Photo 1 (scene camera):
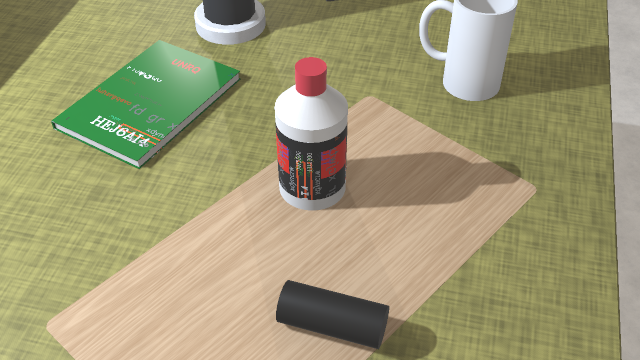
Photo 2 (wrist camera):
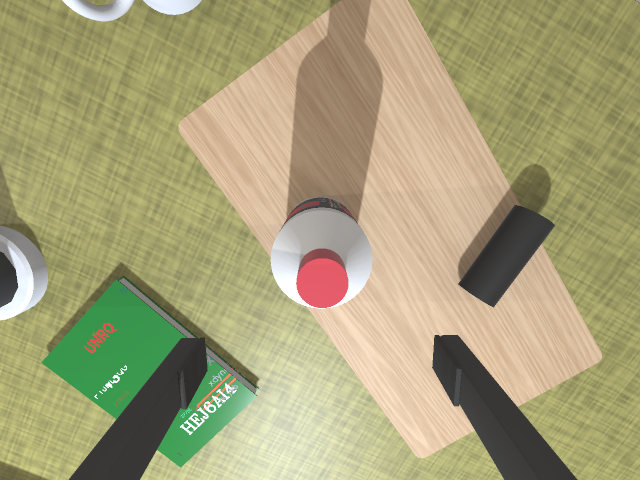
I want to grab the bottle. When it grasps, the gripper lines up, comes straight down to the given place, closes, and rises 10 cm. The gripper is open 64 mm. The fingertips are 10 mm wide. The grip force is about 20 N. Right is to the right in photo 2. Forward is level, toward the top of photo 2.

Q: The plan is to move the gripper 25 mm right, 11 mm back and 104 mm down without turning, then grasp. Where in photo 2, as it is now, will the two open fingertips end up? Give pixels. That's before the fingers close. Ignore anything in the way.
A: [307, 275] and [417, 274]

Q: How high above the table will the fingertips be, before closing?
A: 130 mm

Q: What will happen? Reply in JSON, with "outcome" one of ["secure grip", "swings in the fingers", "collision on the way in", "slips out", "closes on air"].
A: {"outcome": "collision on the way in"}

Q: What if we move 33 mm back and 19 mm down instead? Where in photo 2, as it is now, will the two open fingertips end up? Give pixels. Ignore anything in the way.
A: [231, 409] and [410, 407]

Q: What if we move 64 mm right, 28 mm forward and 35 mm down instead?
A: [406, 231] and [580, 230]

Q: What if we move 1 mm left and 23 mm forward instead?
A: [196, 276] and [435, 273]

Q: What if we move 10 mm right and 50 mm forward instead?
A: [233, 172] and [487, 170]

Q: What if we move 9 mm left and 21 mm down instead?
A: [199, 320] and [386, 318]

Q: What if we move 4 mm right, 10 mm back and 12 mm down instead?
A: [231, 360] and [429, 358]
